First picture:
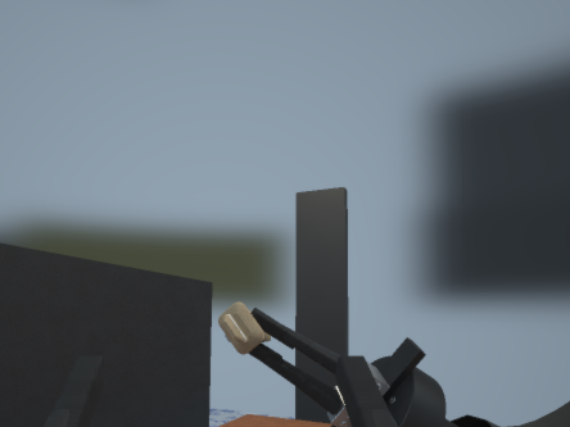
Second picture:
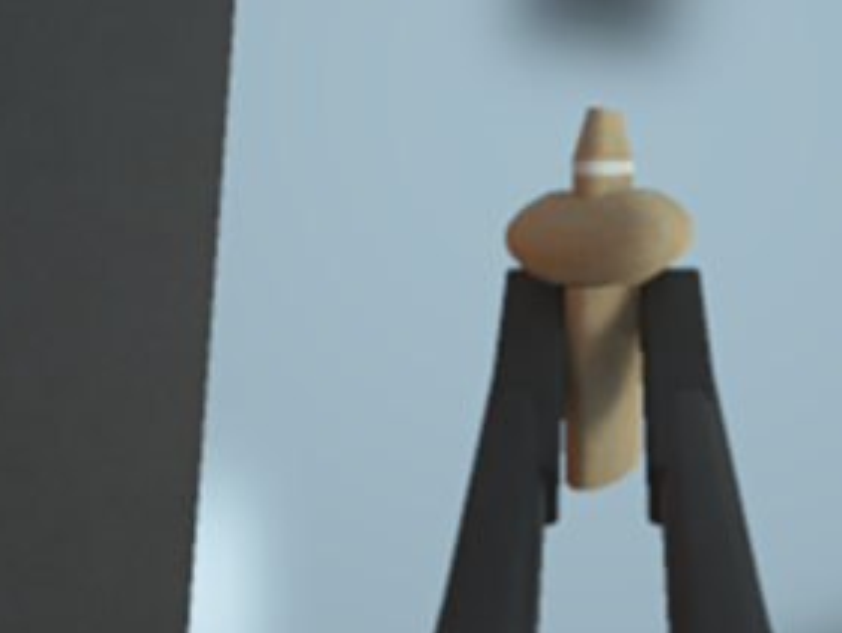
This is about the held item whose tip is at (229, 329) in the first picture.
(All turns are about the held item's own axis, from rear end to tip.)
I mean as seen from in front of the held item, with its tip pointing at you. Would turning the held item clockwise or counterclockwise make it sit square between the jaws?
Counterclockwise
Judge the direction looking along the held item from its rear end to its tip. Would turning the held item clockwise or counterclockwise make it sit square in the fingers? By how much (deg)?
Clockwise, 14°
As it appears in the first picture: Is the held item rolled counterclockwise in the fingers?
No
